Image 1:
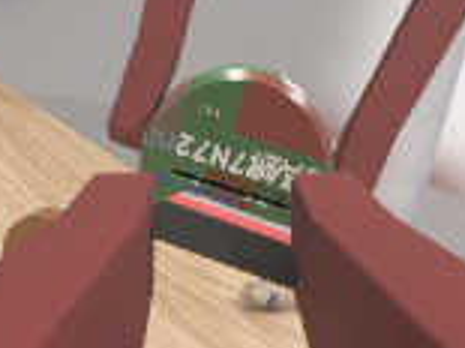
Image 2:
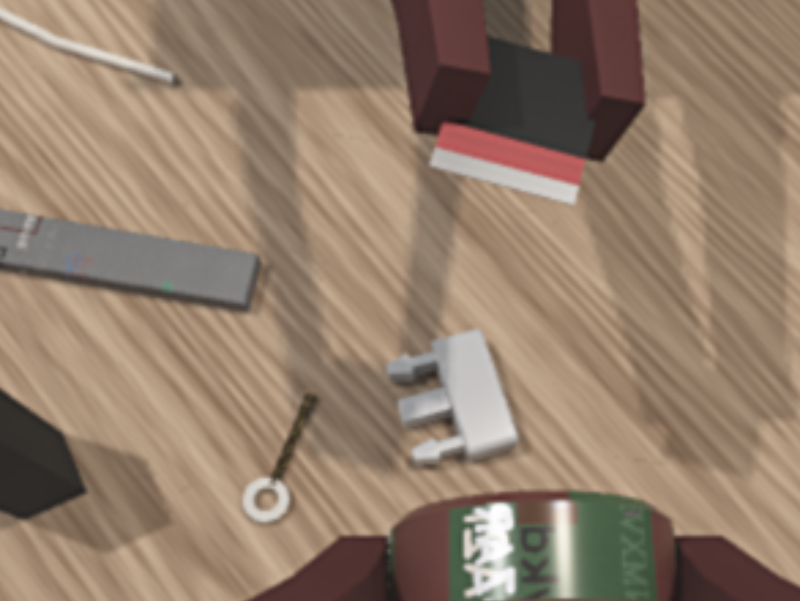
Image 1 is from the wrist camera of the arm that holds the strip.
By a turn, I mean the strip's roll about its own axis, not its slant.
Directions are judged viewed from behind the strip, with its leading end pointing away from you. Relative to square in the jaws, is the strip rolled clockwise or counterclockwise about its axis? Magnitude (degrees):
Clockwise, 16°
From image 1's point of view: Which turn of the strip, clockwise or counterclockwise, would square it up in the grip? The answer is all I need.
Counterclockwise
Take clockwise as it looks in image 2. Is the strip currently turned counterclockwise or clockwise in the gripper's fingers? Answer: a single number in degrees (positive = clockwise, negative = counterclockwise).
-16
